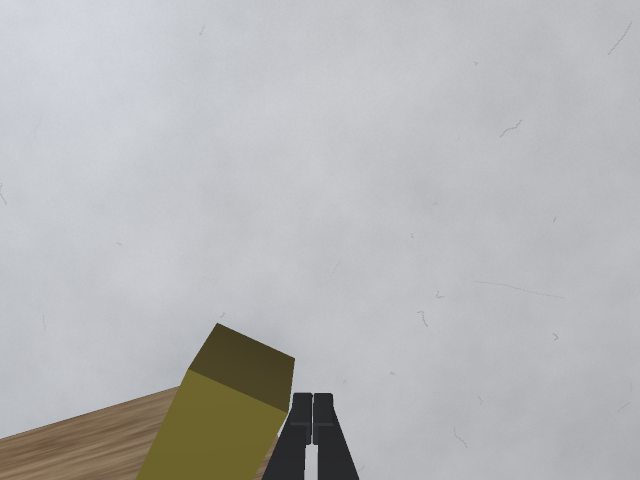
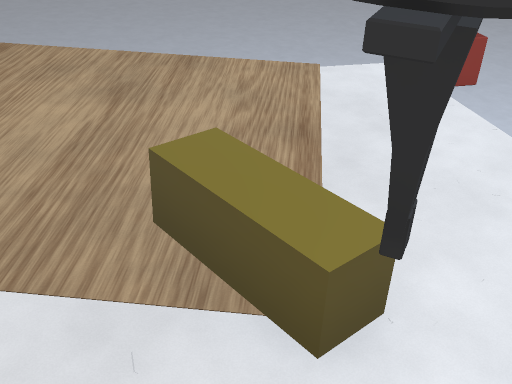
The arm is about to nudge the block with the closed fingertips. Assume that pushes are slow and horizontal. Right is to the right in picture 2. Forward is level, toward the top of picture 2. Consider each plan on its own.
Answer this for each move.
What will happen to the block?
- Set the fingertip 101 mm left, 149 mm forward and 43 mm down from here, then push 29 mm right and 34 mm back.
It slides along with almost no turn.
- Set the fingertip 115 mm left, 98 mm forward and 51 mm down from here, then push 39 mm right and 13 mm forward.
It slides, and turns clockwise by about 15° (seen from above).
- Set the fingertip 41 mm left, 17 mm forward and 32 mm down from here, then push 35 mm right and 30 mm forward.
It slides, and turns counterclockwise by about 25° (seen from above).
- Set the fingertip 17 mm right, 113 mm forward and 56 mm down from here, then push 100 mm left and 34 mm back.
It slides, and turns counterclockwise by about 45° (seen from above).
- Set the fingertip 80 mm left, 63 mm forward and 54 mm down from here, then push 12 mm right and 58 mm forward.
It slides, and turns clockwise by about 25° (seen from above).
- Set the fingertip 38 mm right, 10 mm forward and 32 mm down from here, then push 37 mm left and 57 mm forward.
It slides, and turns counterclockwise by about 15° (seen from above).
